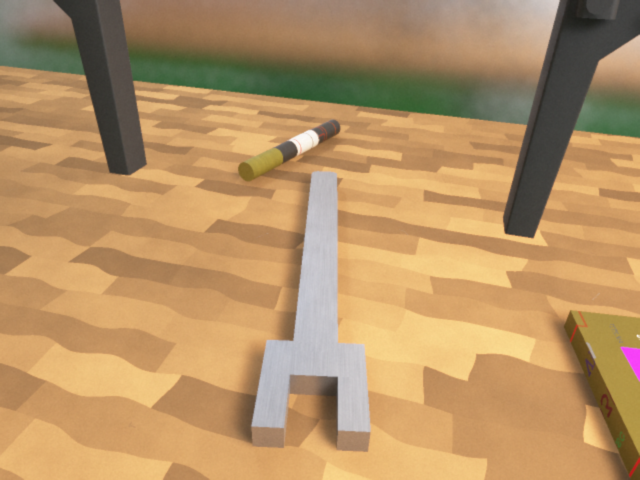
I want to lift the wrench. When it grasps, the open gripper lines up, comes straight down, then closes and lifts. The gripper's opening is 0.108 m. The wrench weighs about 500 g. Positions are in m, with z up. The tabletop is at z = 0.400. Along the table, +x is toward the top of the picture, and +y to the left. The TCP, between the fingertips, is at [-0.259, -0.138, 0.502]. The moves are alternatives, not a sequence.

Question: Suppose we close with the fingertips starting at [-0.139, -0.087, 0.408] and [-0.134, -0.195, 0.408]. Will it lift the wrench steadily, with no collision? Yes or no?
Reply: Yes

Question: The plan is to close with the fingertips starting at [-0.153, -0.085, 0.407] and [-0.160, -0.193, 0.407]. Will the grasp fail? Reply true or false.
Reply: false

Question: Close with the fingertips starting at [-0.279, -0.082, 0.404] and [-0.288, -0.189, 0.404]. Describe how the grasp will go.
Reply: The fingers miss it, and close on air.
